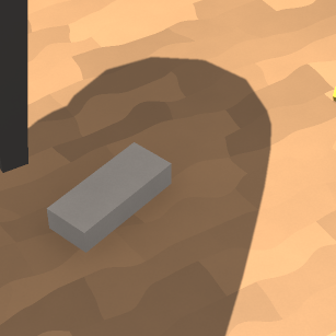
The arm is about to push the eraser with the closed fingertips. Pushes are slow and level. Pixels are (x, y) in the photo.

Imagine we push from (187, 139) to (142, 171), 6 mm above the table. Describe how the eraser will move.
It slides along with almost no turn.
